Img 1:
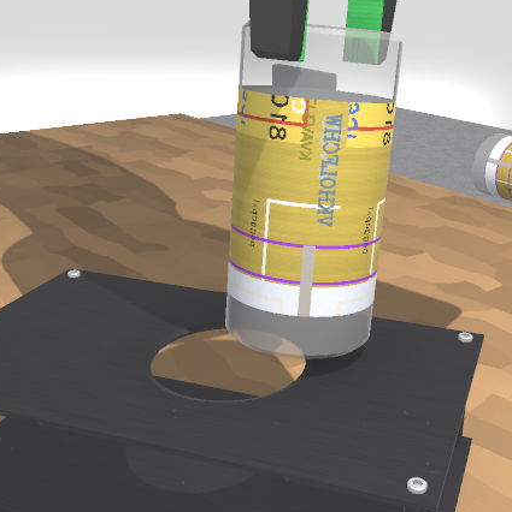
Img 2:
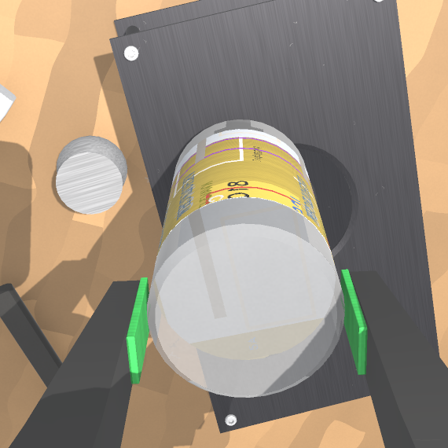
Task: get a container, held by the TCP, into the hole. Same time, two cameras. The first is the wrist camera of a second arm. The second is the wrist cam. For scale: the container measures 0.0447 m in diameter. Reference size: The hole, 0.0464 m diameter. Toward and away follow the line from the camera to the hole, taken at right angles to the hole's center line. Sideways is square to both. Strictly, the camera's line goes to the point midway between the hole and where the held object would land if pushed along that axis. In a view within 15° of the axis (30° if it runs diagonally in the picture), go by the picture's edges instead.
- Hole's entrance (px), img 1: (229, 357)
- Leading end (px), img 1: (297, 332)
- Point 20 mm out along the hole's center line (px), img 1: (227, 297)
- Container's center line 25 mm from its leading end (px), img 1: (303, 255)
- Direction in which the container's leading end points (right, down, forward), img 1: [-0.09, 0.96, 0.28]
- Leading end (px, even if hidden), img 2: (240, 183)
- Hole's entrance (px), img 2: (288, 212)
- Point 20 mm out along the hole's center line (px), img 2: (299, 235)
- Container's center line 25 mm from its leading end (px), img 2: (241, 210)
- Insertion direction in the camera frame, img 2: [-0.12, -0.39, 0.91]
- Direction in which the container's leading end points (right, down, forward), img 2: [-0.01, -0.38, 0.92]
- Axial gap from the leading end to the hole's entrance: 0.5 cm
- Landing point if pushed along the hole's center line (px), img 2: (238, 178)
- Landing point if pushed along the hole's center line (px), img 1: (297, 346)

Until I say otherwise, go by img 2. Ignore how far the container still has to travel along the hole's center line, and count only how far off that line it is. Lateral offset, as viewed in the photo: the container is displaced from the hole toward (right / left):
Left

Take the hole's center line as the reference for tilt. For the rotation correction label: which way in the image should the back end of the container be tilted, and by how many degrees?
Right, 5°

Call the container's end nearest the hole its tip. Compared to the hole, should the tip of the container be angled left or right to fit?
Left.

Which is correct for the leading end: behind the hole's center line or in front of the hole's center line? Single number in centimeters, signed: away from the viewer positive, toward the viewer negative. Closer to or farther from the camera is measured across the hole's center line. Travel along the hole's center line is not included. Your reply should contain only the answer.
-1.9

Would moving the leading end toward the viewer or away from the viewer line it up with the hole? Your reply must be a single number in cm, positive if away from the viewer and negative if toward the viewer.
1.9

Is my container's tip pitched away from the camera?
Yes.

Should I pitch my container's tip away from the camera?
No.

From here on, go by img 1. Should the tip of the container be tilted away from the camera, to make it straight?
Yes

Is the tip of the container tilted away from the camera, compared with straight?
No
